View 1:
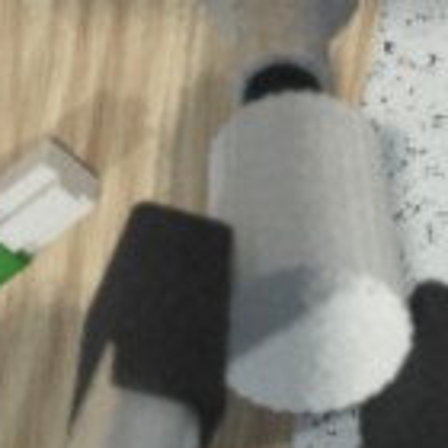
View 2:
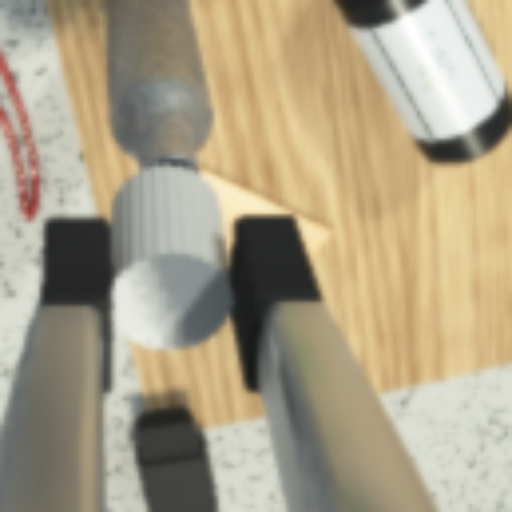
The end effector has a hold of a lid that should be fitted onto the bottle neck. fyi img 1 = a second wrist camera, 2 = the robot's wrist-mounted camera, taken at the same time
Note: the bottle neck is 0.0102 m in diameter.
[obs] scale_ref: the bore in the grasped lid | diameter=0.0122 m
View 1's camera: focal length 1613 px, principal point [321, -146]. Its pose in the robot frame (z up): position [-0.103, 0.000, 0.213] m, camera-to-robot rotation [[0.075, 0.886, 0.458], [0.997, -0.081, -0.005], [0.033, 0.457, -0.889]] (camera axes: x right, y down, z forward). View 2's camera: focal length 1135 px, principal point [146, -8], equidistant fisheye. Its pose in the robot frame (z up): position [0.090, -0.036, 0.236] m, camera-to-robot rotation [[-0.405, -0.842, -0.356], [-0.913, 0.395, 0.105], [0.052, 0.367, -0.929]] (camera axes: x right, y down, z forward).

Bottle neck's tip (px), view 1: [283, 96]
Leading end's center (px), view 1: [296, 162]
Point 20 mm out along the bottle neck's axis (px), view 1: [285, 222]
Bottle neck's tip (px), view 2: [170, 181]
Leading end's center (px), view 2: [166, 212]
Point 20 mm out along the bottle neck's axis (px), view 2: [179, 250]
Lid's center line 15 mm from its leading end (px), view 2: [169, 266]
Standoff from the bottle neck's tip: 9.9 mm
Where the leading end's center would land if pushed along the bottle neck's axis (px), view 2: [162, 179]
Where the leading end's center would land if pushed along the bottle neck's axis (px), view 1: [294, 102]

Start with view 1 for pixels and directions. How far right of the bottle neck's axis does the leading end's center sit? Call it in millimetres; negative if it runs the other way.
1.2

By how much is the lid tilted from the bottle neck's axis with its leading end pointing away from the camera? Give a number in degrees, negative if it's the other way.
-1

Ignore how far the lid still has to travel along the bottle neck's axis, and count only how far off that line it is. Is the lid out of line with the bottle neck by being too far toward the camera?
No

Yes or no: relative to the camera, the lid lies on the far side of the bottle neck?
Yes

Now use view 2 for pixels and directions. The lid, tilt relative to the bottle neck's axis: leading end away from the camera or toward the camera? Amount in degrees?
1° away
